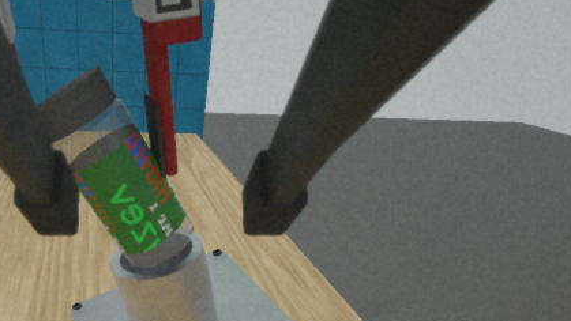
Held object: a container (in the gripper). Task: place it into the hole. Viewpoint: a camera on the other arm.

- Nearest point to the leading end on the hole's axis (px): [153, 242]
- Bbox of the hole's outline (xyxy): [119, 232, 192, 273]
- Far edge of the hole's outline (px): [151, 235]
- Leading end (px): [163, 246]
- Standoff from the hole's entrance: 0.0053 m
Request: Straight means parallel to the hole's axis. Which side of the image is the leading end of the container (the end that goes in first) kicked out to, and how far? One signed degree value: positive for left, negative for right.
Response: -16°
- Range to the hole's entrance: 22.8 cm
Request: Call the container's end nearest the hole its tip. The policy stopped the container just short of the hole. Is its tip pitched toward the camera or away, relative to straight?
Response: Its tip is pitched toward the camera.
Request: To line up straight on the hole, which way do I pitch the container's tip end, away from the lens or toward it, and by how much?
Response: Away from the lens, 3°
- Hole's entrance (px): [155, 252]
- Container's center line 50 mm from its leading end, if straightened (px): [134, 139]
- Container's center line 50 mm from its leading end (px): [102, 152]
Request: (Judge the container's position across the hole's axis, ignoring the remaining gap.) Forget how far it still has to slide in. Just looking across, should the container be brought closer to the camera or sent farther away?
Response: farther away
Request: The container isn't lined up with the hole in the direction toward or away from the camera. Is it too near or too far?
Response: Too near
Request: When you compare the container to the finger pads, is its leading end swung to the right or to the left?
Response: Right
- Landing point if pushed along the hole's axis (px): [165, 255]
